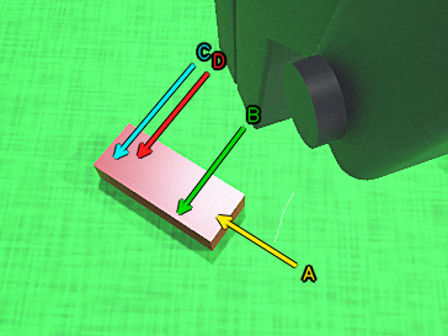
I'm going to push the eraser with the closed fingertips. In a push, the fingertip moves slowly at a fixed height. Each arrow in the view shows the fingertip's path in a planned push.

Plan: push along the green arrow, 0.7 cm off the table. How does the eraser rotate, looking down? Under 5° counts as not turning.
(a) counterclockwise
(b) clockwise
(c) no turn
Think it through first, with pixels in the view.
The push goes from (243, 128) to (179, 212).
In the view, it goes mostly down.
The center of mass is at (169, 185).
The push's line passes right of the center of mass.
Pushing down, right of the center of mass, turns it clockwise.
Answer: b
